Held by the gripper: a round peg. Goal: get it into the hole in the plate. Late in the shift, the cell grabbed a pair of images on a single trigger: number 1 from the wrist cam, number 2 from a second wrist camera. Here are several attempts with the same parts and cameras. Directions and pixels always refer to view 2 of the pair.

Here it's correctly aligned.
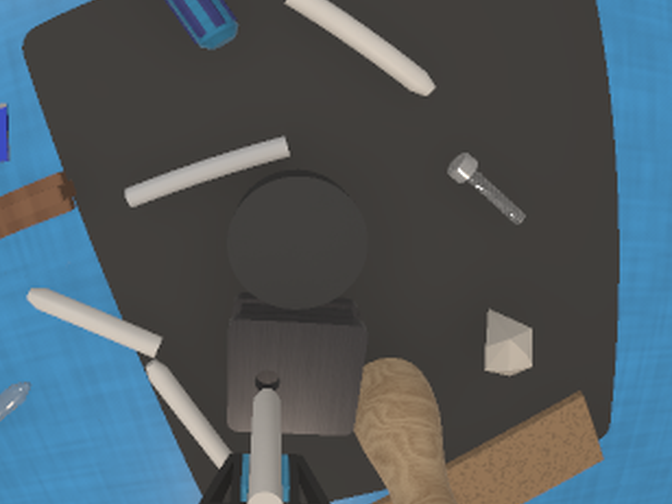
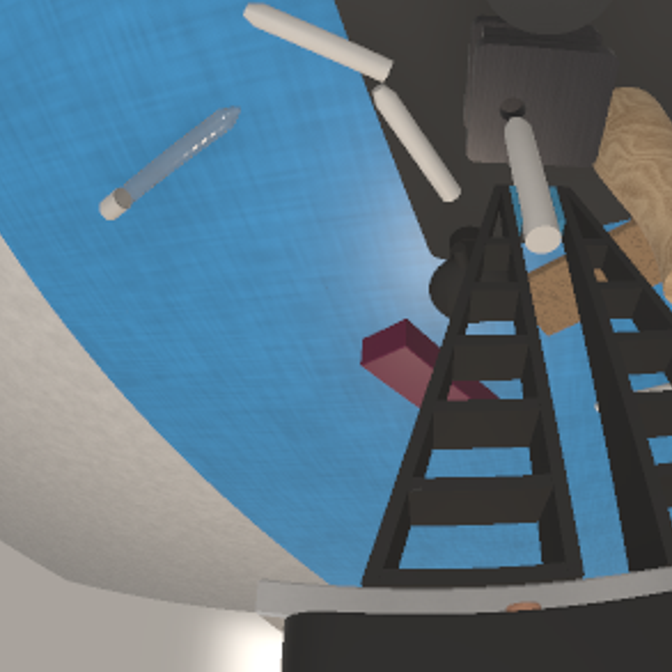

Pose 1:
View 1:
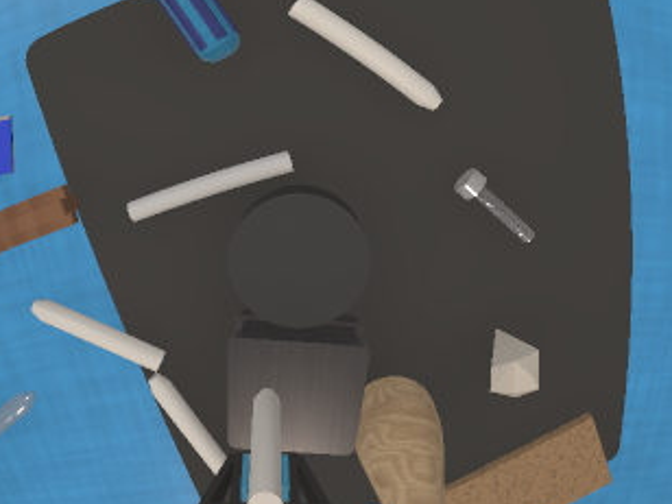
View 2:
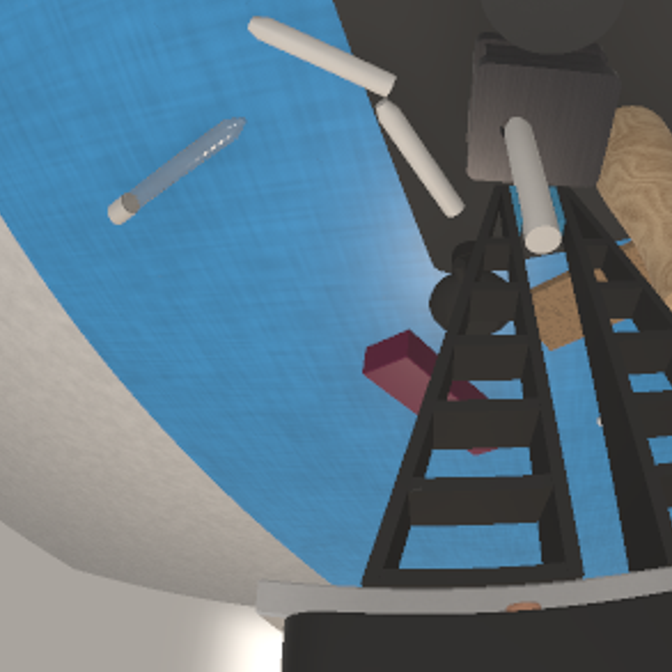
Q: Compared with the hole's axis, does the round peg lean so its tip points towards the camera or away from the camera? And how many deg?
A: towards, 1°
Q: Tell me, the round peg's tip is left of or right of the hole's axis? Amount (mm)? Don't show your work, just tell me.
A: right, 1 mm
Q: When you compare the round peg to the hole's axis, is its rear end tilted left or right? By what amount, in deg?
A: right, 2°
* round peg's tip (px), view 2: x=516, y=123
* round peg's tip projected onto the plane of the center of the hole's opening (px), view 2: x=514, y=116

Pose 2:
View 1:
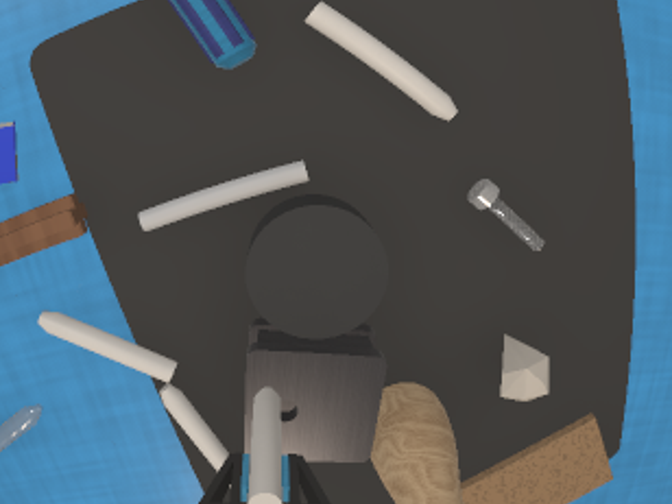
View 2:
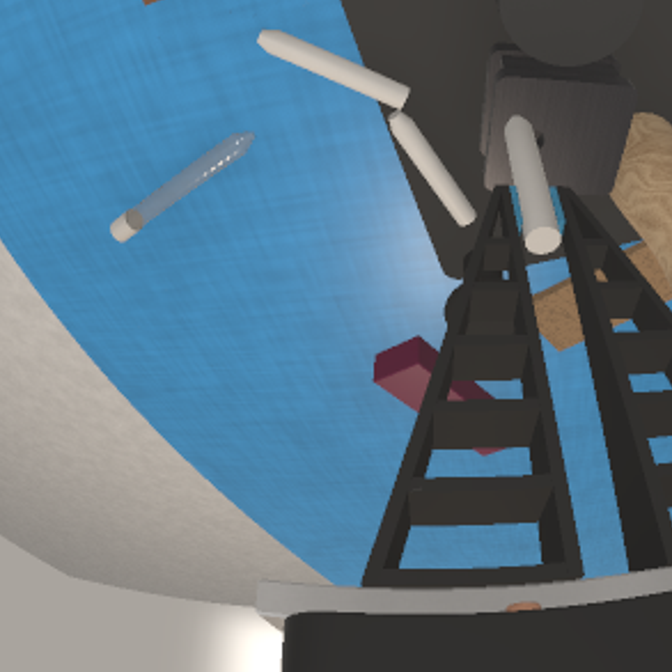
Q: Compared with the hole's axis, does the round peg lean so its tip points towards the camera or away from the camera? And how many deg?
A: 0°
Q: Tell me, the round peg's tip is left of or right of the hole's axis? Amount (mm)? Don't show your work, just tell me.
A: left, 4 mm
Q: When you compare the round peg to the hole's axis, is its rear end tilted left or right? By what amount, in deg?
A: 0°
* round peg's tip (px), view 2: x=516, y=122
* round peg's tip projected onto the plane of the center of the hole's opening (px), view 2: x=515, y=118

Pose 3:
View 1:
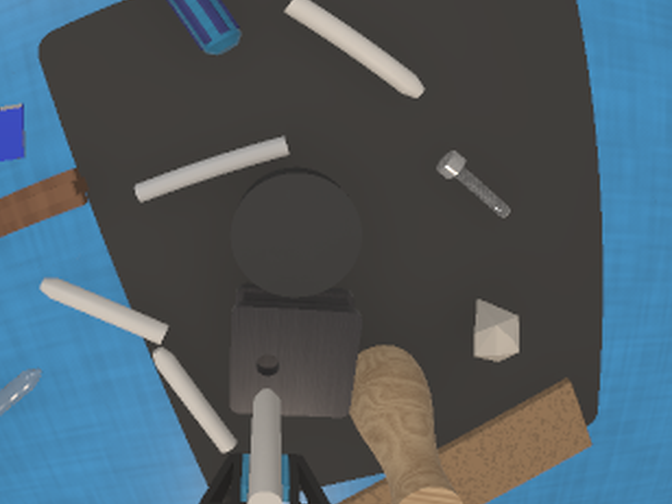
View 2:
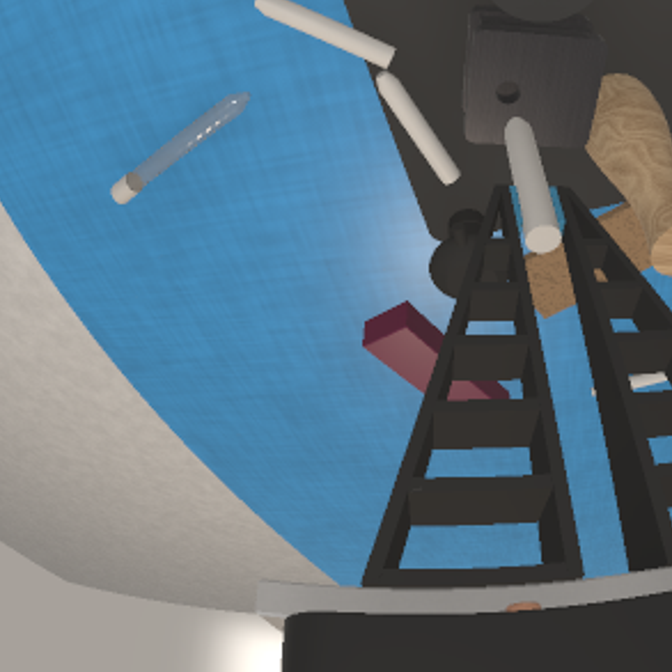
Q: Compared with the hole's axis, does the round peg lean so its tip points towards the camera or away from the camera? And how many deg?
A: 0°
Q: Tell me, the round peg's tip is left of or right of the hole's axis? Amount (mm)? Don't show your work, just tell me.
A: 0 mm
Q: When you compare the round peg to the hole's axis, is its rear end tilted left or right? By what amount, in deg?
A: 0°
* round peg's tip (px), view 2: x=516, y=124
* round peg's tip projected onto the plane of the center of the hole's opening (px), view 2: x=508, y=92

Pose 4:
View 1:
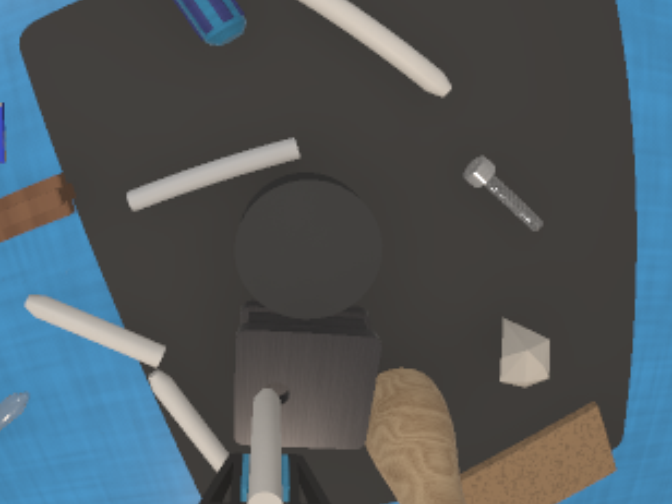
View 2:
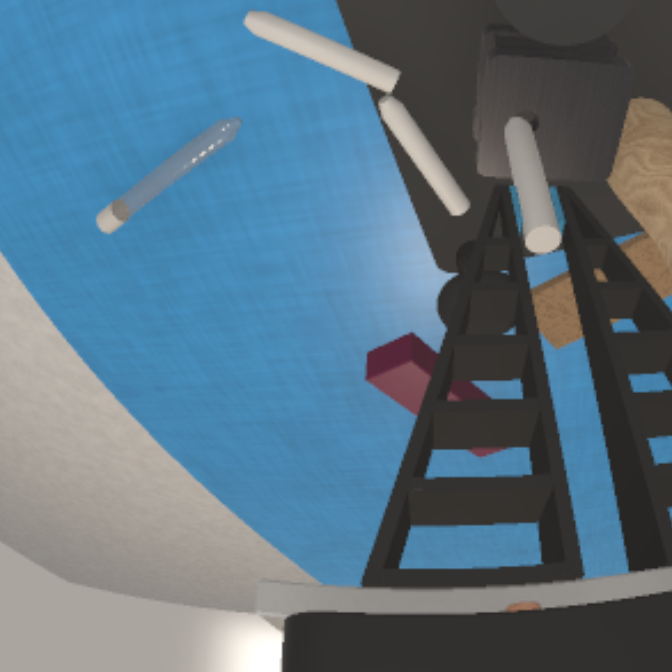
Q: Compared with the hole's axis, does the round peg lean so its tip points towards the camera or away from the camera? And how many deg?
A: 0°
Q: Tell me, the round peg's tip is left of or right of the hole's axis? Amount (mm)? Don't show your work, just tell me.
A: left, 3 mm
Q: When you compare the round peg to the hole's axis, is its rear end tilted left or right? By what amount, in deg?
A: 0°
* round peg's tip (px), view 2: x=516, y=123
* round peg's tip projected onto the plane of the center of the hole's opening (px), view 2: x=516, y=123
